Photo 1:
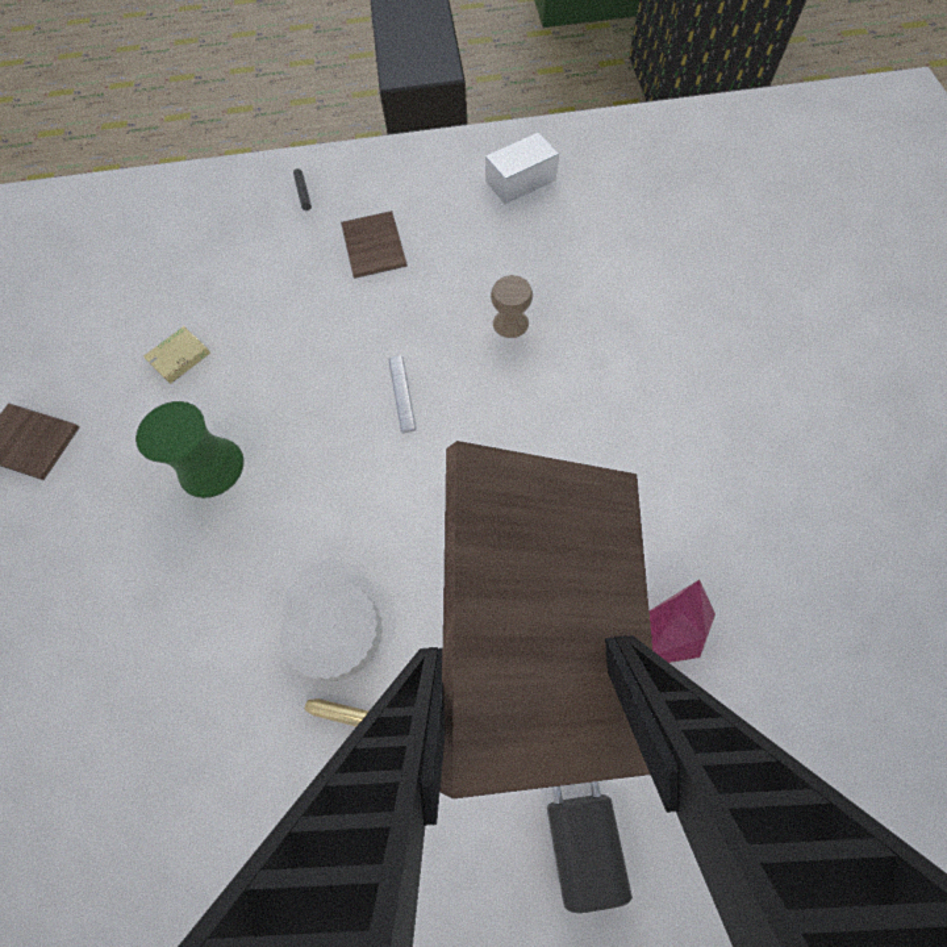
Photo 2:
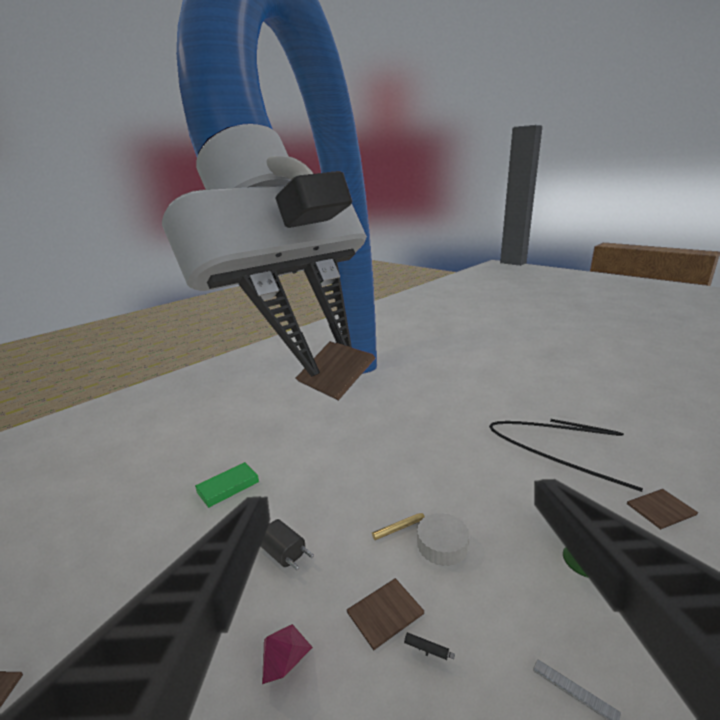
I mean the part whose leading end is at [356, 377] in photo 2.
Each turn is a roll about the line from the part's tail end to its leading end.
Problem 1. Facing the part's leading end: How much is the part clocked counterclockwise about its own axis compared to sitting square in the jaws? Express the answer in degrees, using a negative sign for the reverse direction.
30
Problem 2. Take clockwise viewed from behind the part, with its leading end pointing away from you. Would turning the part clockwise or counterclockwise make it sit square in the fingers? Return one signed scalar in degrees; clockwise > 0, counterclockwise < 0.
-30
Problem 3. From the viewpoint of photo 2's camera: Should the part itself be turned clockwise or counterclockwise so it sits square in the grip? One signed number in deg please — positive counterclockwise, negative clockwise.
-30
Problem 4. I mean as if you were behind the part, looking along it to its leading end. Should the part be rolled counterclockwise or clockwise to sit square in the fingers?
counterclockwise
